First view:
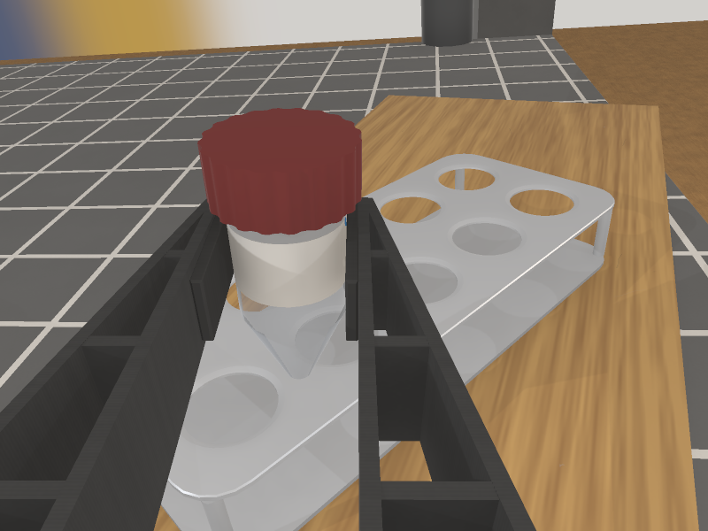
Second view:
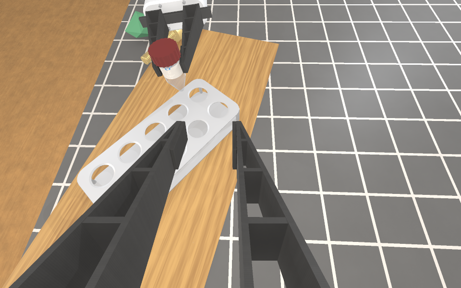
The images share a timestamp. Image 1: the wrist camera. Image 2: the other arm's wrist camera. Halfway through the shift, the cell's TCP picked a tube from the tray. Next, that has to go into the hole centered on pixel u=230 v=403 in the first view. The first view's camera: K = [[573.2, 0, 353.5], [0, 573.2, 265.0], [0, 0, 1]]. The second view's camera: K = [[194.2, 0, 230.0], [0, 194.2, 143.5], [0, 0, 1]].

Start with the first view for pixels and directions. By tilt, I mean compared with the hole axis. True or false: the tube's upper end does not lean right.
false
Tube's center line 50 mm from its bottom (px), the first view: x=286, y=208
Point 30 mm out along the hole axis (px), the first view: x=207, y=320
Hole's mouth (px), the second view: x=198, y=94
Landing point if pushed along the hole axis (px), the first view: x=304, y=400
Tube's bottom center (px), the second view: x=181, y=89
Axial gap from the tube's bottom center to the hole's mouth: 12 mm
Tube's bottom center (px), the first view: x=299, y=370

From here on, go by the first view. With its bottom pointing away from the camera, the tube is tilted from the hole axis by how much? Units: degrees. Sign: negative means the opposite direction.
4

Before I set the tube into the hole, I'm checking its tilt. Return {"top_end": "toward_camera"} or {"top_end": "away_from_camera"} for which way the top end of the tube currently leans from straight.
{"top_end": "toward_camera"}

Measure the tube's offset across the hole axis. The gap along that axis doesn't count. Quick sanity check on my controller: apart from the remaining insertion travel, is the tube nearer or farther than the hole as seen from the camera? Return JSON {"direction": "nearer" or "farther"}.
{"direction": "nearer"}

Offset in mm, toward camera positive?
6 mm
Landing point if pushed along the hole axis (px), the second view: x=183, y=95
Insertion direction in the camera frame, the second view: [0.02, 0.42, 0.91]
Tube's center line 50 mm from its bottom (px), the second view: x=168, y=60
